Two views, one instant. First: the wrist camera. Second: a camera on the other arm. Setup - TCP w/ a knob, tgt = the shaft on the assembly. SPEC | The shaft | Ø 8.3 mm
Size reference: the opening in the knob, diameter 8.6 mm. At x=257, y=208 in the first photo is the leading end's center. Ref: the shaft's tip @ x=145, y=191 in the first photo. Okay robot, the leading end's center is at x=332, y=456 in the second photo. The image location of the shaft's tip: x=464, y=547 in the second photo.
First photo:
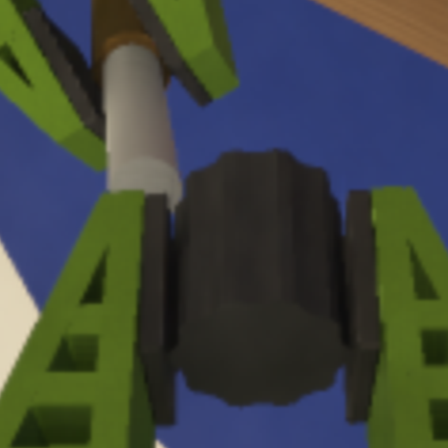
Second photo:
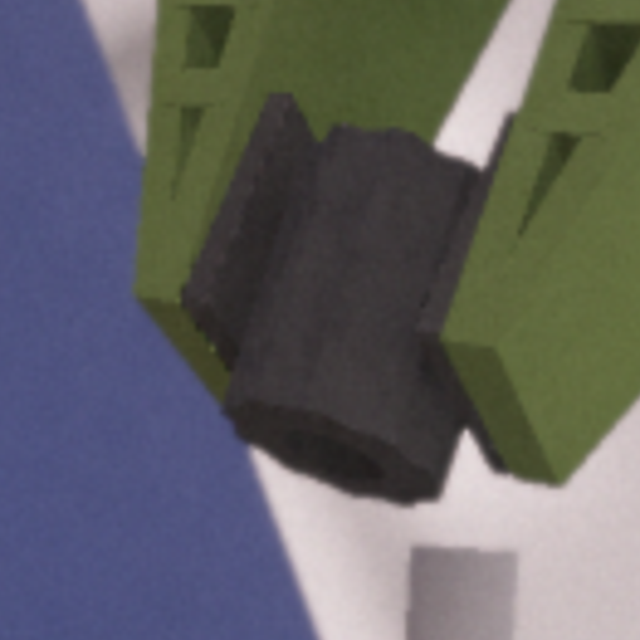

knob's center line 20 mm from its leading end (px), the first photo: x=260, y=353
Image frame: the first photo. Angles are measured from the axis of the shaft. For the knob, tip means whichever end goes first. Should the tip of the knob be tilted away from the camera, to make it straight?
Yes
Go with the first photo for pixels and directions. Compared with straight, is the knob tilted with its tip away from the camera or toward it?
It's tilted with its tip toward the camera.
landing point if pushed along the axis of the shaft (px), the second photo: x=329, y=539
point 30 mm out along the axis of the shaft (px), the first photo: x=161, y=328
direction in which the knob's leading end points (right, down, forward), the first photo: [-0.02, -0.79, 0.62]
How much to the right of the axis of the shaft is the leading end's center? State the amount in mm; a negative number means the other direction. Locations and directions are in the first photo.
12
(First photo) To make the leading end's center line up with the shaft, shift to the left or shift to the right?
left
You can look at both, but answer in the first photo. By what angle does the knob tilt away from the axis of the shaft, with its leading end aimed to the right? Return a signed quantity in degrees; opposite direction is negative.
10
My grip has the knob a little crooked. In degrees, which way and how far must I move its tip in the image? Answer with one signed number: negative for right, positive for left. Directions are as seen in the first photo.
10°
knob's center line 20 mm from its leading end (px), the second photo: x=415, y=205
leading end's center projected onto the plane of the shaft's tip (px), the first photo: x=250, y=185
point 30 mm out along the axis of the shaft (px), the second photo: x=492, y=88
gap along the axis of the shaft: 6 mm
